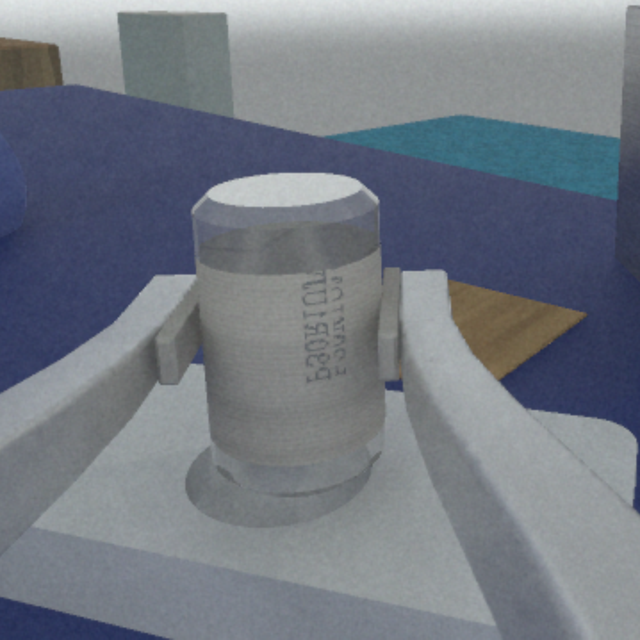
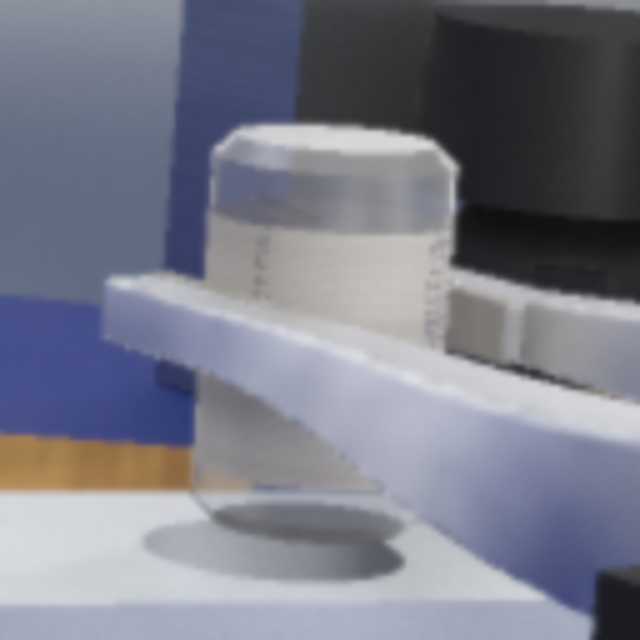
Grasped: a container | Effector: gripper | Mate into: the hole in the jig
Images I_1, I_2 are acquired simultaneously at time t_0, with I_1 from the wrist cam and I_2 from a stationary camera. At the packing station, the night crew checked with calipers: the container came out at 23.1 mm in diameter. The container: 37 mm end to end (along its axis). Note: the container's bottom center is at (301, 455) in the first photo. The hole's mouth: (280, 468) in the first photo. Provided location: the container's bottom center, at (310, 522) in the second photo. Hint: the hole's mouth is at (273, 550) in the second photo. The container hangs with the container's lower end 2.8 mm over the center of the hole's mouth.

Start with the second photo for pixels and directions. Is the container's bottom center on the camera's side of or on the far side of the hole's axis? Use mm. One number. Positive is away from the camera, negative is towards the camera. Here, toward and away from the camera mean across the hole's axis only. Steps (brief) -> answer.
The second photo: bottom at (310, 522), hole at (273, 550)
The first photo: bottom at (301, 455), hole at (280, 468)
Let g be the gap along the axis, d the offset away from the second photo's camera, and s the offset to the right in the second photo
s ≈ 3.3 mm
In the second photo it looks 2.9 mm out along the axis: 0.97 g + 0.22 d = 2.9
In the first photo it looks 2.8 mm across the axis (right is positive): 0.77 d + 0.64 s = 2.8
Solving: g = 2.8 mm, d = 0.9 mm
=> +0.9
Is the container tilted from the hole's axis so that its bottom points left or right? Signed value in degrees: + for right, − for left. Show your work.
Bottom at (310, 522)
30 mm back along its center line: (331, 211)
If it were straight, that would be at (335, 212)
The difference has a component of 4.6 px left
At about 10.61 px/mm, that's 4.6 / 10.61 = 0.4 mm
Its rear end leans asin(0.4 / 30) = 1° that way, so its bottom points right
=> +1
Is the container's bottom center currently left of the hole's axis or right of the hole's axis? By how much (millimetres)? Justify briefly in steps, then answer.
Bottom at (310, 522), hole at (273, 550)
Gap along the axis ≈ 2.8 mm
Pushed straight in, it lands at (308, 551)
Its miss has a component of 34.8 px right
Scale that way ≈ 10.49 px/mm
Offset = 34.8 / 10.49 = 3.3 mm
=> right, 3.3 mm
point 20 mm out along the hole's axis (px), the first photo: (271, 333)
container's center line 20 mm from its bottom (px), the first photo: (293, 316)
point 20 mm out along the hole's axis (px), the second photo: (289, 344)
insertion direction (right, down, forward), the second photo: [-0.07, 0.99, 0.16]
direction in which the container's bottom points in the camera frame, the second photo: [-0.06, 0.99, 0.14]
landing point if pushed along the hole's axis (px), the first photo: (302, 473)
